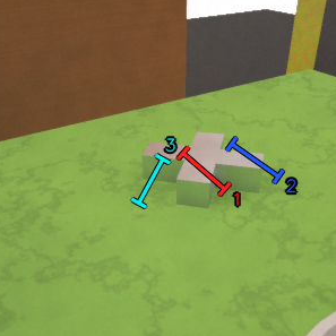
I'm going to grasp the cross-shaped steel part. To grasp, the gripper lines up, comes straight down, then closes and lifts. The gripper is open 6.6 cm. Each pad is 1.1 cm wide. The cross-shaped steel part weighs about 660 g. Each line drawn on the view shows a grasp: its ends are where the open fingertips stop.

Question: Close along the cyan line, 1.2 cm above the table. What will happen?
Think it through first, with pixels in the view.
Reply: Open fingertips: (138, 203) and (162, 159)
Way in: a finger hits the cross-shaped steel part at (156, 148).
Answer: A finger hits the cross-shaped steel part on the way in.
